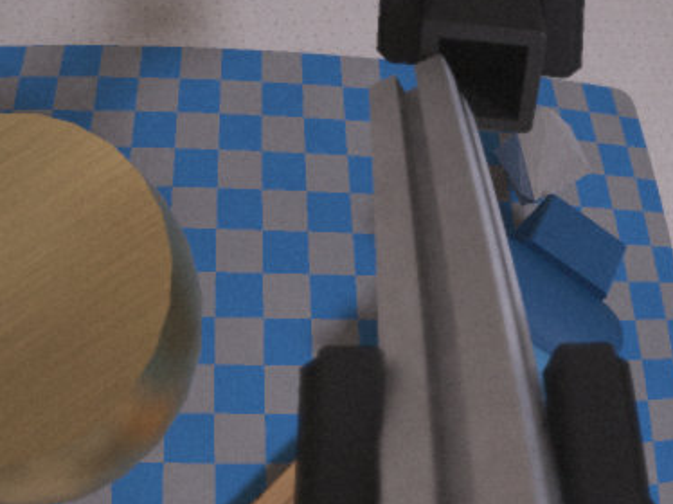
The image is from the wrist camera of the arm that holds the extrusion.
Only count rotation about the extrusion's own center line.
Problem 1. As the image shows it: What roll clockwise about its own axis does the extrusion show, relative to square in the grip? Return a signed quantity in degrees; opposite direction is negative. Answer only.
-28
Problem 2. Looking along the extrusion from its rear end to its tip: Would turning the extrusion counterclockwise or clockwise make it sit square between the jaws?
clockwise
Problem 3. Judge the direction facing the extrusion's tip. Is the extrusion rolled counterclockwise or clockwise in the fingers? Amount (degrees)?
clockwise, 28°
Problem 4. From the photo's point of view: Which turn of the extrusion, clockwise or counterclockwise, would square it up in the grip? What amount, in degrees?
clockwise, 28°
